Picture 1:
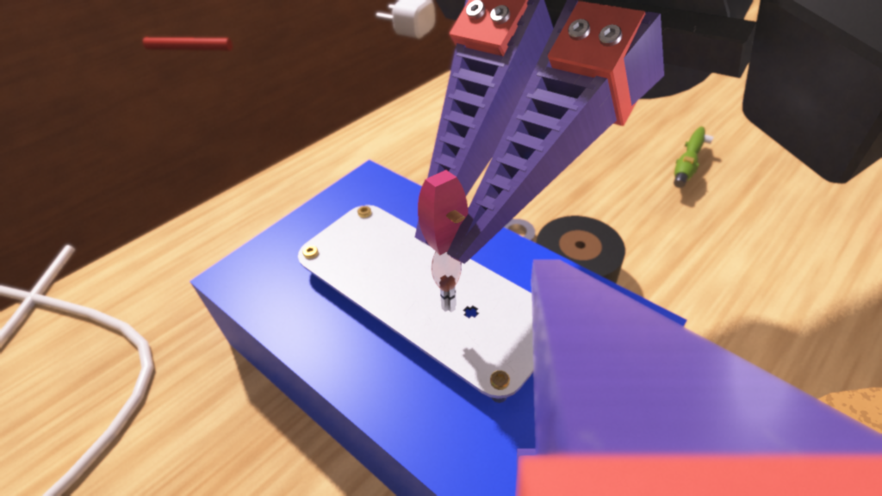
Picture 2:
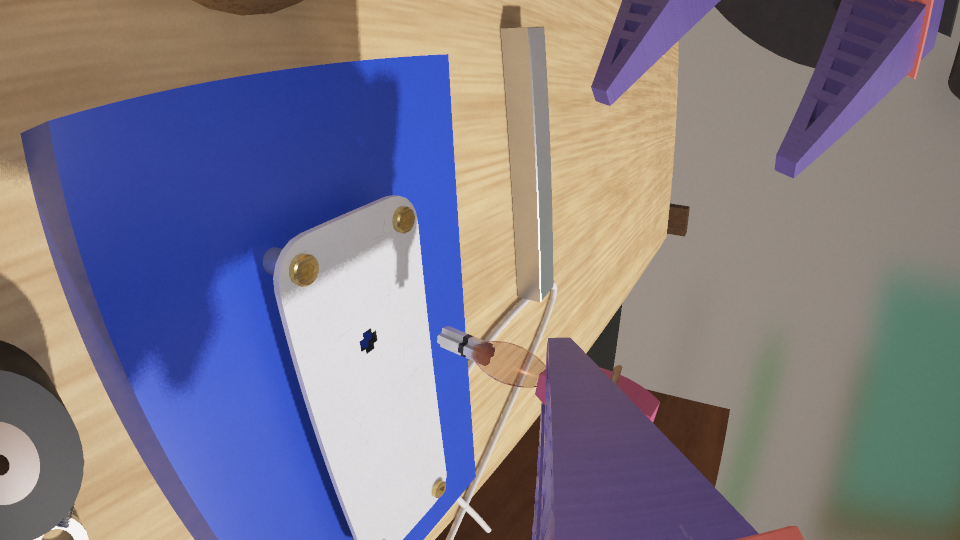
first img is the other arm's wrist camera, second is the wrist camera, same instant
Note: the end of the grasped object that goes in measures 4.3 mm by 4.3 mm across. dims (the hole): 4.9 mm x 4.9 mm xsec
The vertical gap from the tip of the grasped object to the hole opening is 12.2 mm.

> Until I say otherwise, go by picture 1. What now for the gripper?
Tilt the grasped object's back end 5 deg toward the viewer, pivoting on its tip. Twist it 13 deg anticlockwise, as seen from its back end. Shift the grasped object 7 mm to the right and 7 mm away from the viewer. Then guide it straight in.
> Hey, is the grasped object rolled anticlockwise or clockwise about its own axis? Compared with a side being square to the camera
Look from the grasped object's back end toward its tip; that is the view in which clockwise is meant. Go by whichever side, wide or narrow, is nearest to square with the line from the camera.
Anticlockwise
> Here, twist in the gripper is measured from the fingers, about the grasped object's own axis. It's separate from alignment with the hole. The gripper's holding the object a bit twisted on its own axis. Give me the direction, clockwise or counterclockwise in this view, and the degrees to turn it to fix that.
Counterclockwise, 14°
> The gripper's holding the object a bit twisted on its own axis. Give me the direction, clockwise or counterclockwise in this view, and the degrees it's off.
Clockwise, 14°
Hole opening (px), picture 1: [470, 311]
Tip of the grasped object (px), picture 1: [449, 307]
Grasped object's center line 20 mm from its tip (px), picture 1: [445, 257]
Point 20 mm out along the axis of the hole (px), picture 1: [470, 271]
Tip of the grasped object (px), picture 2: [443, 335]
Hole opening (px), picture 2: [368, 341]
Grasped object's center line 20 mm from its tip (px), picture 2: [526, 370]
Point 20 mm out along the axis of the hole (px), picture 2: [448, 369]
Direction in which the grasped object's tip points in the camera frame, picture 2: [-0.81, -0.25, 0.52]
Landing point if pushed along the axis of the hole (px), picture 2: [398, 321]
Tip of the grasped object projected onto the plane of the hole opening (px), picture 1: [450, 330]
